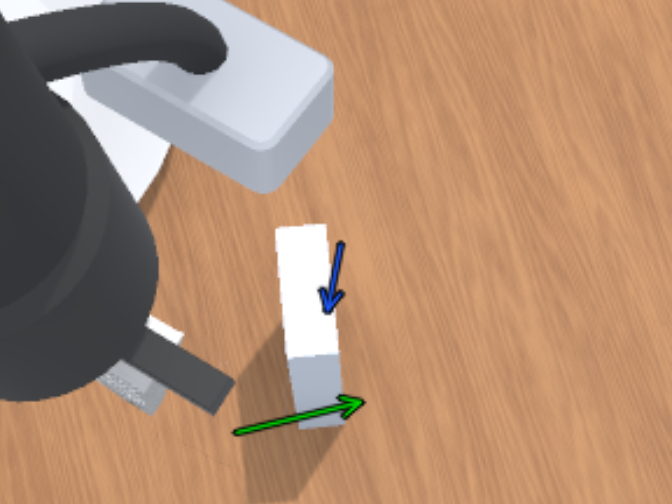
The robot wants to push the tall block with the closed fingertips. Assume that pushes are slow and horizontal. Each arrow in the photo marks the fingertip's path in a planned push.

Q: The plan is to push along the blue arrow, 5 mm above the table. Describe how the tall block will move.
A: It slides along with almost no turn.
